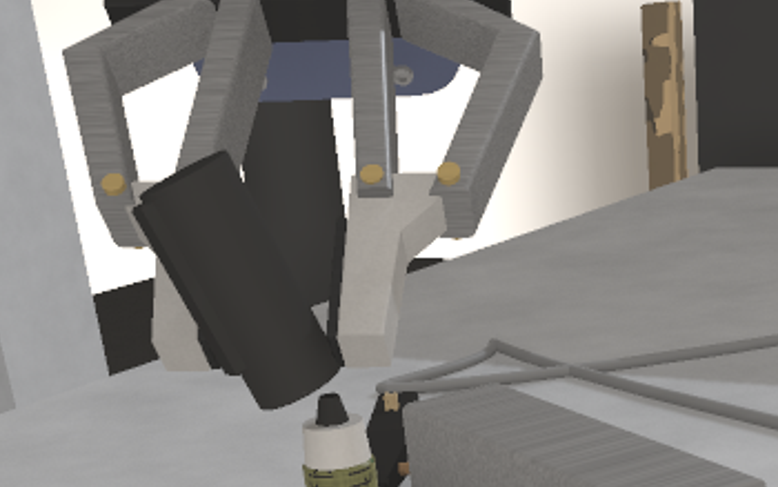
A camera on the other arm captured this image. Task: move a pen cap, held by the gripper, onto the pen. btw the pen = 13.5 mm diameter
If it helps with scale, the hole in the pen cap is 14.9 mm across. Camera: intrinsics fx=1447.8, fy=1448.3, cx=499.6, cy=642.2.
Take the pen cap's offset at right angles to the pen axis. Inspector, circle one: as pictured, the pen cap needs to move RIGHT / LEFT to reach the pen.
Right
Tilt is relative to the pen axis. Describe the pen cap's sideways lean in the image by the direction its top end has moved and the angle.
Left, 20°
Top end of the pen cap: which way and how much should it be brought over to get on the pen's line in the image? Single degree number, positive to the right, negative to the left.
20°
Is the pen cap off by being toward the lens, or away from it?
Toward the lens, 3 mm.
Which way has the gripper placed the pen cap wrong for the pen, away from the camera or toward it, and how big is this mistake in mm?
Toward the camera, 3 mm.
